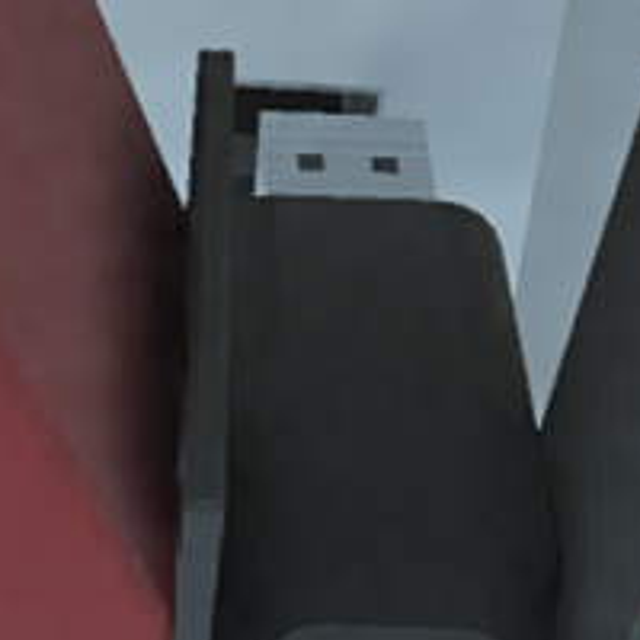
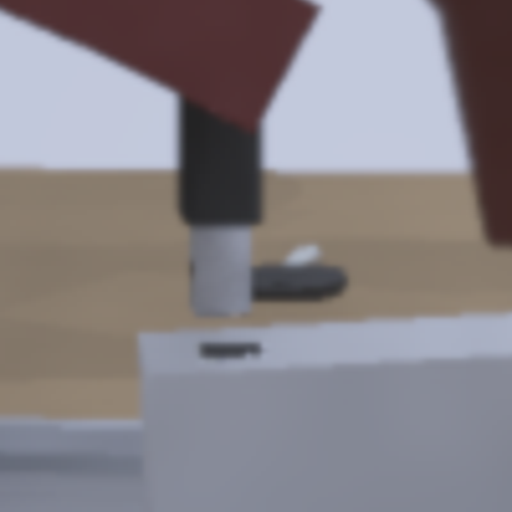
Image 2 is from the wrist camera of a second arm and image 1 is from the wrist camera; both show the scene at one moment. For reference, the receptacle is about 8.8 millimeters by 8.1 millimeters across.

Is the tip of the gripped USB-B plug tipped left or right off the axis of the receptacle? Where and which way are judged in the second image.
left
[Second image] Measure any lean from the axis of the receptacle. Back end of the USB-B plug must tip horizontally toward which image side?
Left
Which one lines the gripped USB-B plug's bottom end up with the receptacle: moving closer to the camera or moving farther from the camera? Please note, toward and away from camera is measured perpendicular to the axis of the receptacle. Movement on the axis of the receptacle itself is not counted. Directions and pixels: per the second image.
closer
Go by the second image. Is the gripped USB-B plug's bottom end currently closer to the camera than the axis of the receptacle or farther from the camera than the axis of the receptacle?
farther
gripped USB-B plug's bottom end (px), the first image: (335, 182)
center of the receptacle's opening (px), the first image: (283, 164)
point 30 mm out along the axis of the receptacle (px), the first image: (304, 447)
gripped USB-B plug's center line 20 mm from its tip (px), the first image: (354, 383)
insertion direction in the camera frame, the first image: [0.03, -0.63, 0.78]
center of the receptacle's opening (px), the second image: (232, 350)
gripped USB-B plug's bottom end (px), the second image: (220, 310)
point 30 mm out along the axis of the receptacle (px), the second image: (224, 119)
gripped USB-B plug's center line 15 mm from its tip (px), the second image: (219, 196)
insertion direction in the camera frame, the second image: [0.02, 0.98, 0.21]
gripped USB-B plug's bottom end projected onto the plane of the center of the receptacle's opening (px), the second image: (221, 347)
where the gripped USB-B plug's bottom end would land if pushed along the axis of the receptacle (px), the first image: (331, 143)
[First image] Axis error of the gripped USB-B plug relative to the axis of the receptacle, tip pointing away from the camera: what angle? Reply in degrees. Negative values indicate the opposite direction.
-2
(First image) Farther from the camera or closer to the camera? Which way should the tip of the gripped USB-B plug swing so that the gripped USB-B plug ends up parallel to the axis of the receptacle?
farther
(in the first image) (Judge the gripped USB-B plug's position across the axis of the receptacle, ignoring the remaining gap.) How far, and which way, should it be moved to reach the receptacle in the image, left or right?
2.5 mm left
